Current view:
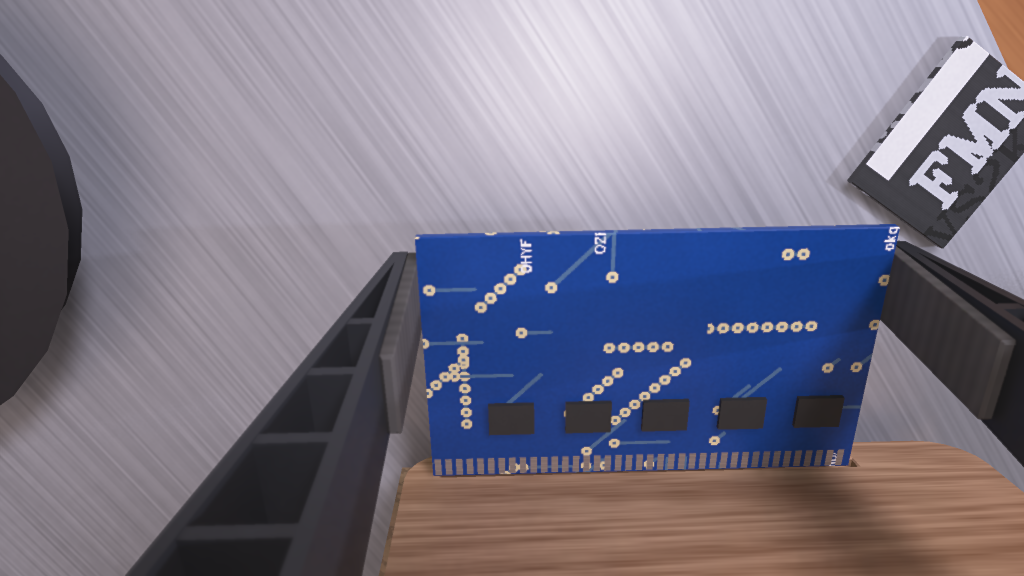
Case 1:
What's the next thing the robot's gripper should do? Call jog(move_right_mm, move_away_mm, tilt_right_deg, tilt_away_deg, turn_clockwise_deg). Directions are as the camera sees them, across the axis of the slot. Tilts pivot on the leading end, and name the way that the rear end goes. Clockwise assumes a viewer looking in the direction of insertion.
jog(1.7, 1.6, -1, 8, -1)

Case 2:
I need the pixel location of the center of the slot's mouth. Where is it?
x=649, y=467

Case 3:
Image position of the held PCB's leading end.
x=640, y=468

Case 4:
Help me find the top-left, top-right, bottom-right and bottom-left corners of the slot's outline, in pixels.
x=445, y=468, x=848, y=458, x=855, y=465, x=444, y=476

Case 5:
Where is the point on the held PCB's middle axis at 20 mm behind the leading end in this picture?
x=646, y=379

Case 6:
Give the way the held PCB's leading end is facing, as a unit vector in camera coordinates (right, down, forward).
[0.02, 0.90, 0.43]

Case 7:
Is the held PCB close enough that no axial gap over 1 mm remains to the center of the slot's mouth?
yes

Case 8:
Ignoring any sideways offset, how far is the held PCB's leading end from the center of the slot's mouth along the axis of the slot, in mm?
0.5 mm

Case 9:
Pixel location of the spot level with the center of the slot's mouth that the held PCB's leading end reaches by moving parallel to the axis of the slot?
x=640, y=471

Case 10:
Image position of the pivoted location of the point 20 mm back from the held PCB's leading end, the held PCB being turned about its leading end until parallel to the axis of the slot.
x=644, y=372
